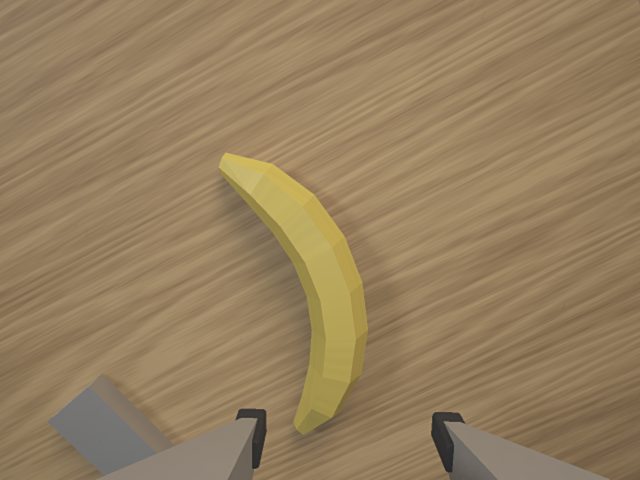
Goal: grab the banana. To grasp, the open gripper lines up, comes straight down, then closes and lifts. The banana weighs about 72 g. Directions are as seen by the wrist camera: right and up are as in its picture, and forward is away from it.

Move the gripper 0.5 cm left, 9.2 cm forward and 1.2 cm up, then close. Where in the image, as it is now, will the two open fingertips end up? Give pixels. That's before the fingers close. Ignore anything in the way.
[279, 327] and [378, 329]

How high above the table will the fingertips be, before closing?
0.6 cm

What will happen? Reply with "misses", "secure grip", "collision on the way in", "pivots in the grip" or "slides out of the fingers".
secure grip

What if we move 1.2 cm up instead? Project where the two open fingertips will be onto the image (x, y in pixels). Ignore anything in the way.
[266, 385] and [431, 388]

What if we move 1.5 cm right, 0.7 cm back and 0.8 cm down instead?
[310, 457] and [484, 460]

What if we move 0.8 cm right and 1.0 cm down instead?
[289, 450] and [454, 453]

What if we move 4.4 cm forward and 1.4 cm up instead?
[279, 346] and [404, 348]

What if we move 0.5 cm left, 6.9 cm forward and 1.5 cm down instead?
[273, 391] and [383, 393]
